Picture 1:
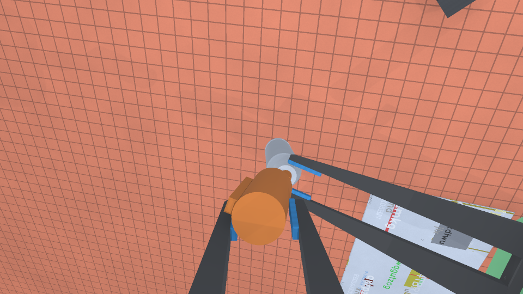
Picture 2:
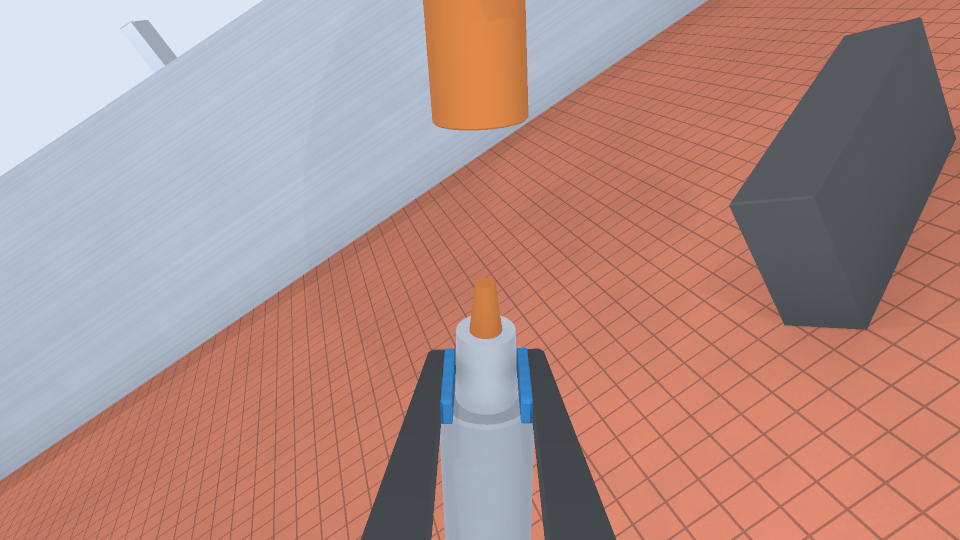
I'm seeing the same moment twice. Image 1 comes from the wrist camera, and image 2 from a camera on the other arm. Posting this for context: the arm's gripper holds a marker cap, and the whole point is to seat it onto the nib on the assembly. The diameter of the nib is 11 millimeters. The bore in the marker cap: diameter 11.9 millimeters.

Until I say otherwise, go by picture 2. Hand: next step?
Tilt the marker cap's back end 2° to the right and 6° toward the viewer, pivoting on its leading end. Move the marker cap 7 mm toward the viewer. Then push it straight on.
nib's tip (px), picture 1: [286, 179]
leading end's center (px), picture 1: [272, 187]
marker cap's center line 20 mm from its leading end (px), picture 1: [266, 200]
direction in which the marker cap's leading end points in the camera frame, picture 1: [0.12, -0.11, 0.99]
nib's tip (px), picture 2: [485, 282]
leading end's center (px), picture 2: [480, 120]
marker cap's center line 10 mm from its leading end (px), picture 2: [476, 52]
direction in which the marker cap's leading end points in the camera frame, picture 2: [0.05, 0.92, 0.39]
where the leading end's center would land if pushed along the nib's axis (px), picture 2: [482, 260]
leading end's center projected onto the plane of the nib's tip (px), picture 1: [270, 174]
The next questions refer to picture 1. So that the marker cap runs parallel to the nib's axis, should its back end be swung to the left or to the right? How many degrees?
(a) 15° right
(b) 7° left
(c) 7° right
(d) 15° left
c
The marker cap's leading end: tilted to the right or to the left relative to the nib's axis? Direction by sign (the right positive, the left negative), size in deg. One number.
+7
